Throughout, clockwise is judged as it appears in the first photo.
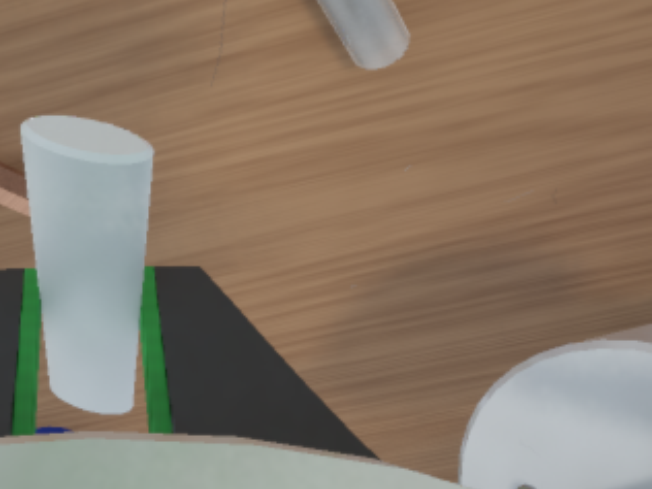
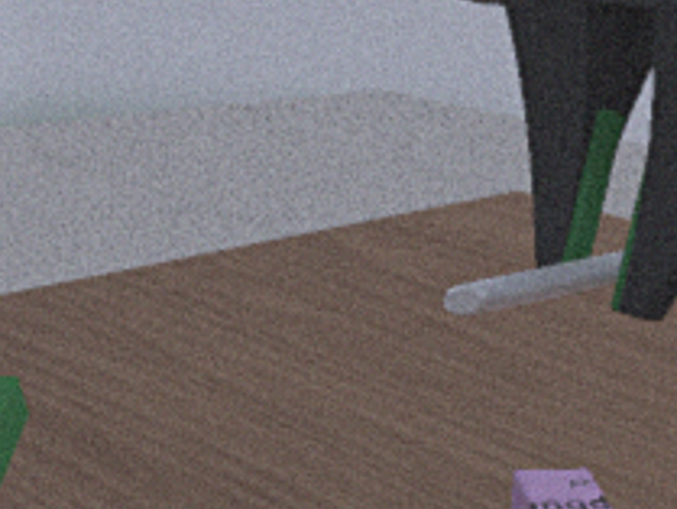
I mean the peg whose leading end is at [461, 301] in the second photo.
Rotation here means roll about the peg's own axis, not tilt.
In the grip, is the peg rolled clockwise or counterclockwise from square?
Clockwise
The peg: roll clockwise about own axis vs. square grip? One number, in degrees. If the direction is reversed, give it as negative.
17
